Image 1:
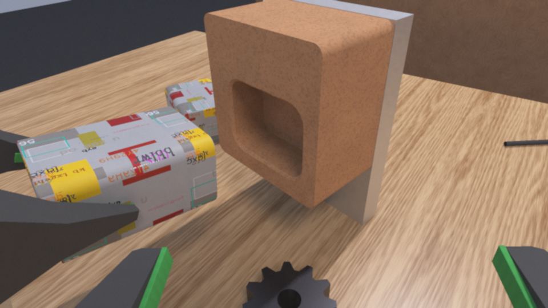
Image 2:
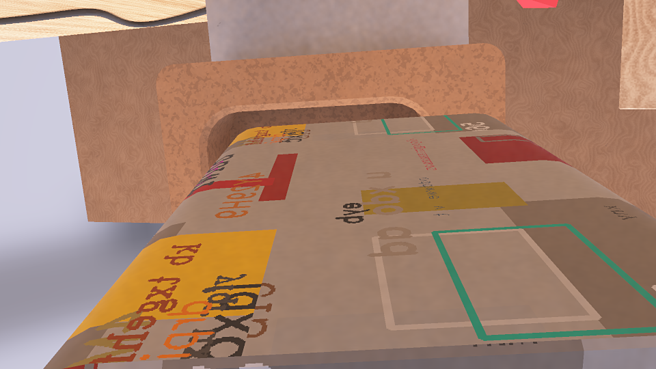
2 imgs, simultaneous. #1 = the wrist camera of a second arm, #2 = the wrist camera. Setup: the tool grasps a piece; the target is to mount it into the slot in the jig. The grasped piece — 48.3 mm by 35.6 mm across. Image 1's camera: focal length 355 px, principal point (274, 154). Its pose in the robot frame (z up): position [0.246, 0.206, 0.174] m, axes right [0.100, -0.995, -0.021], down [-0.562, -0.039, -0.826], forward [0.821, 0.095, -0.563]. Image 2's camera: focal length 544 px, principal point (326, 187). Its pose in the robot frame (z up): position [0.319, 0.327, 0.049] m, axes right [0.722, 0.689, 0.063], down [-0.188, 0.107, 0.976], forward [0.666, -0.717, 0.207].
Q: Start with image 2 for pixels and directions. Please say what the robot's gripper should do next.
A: Swing the piece's rear end 4° to the left and 5° toward the top of the picture, pivoting on its leading end. Move the piece 12.7 mm to the left and 4.1 mm toward the bottom of the picture. Then guide it straight in.
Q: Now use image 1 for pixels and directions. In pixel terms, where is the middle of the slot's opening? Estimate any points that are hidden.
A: (262, 129)
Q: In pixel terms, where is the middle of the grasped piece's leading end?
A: (191, 151)
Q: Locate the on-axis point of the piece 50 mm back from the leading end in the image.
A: (84, 185)
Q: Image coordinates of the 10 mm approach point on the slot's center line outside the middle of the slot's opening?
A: (248, 136)
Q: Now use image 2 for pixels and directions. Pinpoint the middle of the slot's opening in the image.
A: (319, 193)
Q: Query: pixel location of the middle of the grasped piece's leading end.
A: (370, 218)
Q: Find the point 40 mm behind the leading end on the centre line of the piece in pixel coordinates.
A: (392, 347)
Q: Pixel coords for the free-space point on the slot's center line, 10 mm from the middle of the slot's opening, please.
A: (314, 203)
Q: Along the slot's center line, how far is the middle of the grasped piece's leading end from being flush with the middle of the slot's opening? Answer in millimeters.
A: 36.4 mm
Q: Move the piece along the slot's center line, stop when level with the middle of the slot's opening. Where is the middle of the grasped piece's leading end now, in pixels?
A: (370, 178)
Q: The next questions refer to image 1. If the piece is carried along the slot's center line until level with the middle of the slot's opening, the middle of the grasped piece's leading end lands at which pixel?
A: (247, 126)
